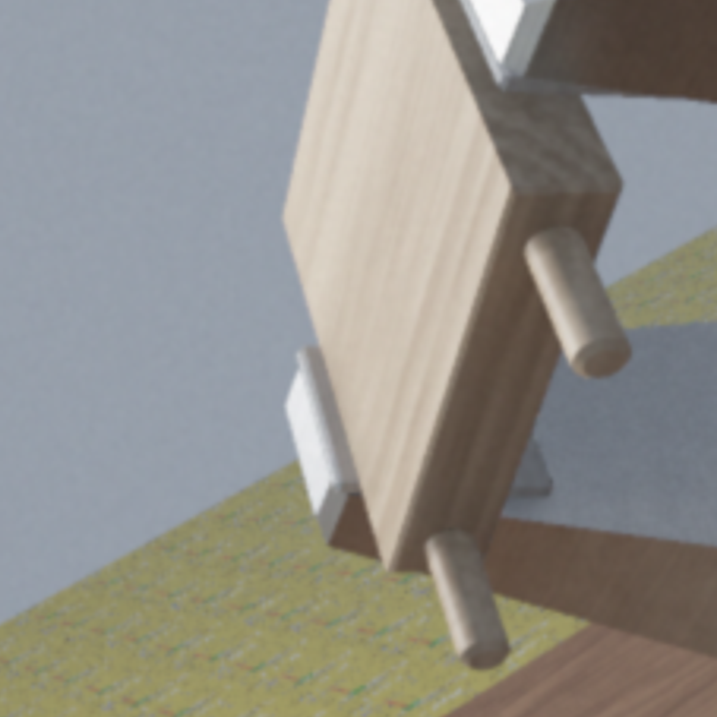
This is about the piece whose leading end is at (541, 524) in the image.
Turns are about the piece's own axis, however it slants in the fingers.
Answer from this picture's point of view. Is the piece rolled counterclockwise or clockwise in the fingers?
Counterclockwise

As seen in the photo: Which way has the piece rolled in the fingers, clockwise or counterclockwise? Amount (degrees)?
5° counterclockwise

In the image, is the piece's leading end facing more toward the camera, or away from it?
Toward

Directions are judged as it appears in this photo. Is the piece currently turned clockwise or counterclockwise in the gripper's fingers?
Counterclockwise

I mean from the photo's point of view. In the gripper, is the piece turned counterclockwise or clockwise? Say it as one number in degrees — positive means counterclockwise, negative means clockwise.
5
